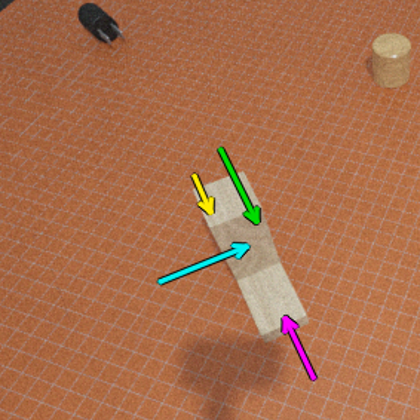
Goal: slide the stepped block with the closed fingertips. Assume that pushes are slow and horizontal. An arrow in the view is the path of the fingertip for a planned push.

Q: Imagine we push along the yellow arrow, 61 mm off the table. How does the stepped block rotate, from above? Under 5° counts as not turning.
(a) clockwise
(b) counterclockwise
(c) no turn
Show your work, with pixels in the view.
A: The push goes from [194, 175] to [210, 212].
In the view, it goes mostly down.
The center of mass is at [248, 248]. Projected to the push's height, it's at [234, 214].
The push's line passes left of the center of mass.
Pushing down, left of the center of mass, turns it counterclockwise.
Answer: b
